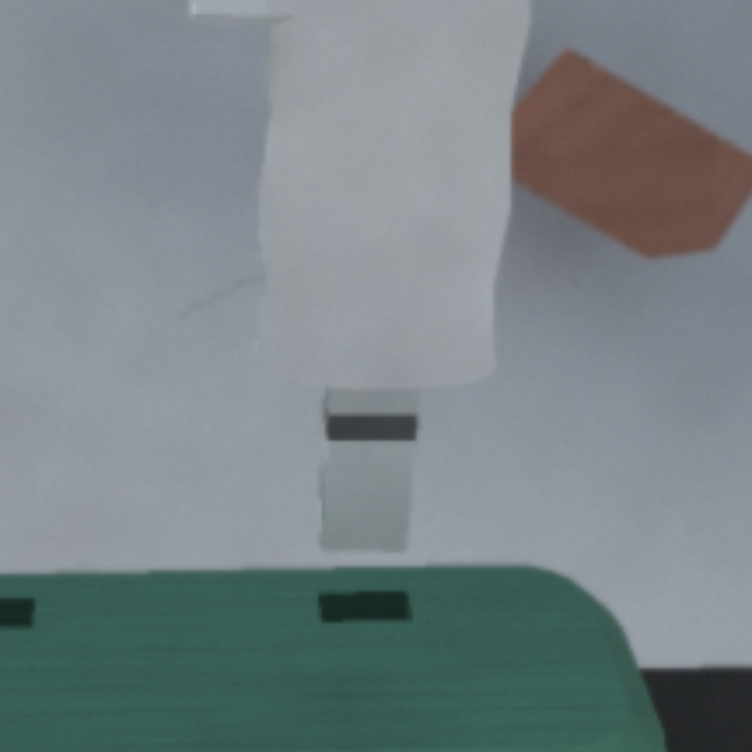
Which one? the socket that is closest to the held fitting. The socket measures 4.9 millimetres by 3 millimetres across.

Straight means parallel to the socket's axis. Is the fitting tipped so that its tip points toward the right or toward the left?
Its tip points toward the left.
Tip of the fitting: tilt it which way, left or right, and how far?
2° to the right
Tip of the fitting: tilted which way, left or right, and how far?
2° to the left
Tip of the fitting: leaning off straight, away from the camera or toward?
Away
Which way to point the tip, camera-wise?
Toward the camera.
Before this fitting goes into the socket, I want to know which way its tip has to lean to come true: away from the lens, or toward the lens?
Toward the lens
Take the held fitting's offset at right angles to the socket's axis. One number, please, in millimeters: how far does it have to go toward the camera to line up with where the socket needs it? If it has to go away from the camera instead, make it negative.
-4.0 mm
